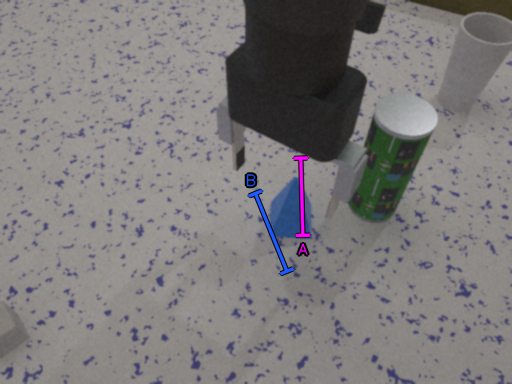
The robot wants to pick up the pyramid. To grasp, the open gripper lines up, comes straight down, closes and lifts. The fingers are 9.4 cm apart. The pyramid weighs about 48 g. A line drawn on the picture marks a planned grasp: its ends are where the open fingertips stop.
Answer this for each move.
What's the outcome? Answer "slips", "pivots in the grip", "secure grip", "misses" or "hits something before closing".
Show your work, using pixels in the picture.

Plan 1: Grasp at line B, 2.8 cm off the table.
Open fingertips: (255, 193) and (286, 271)
Way in: the body of the gripper hits the can at (384, 103).
Answer: hits something before closing
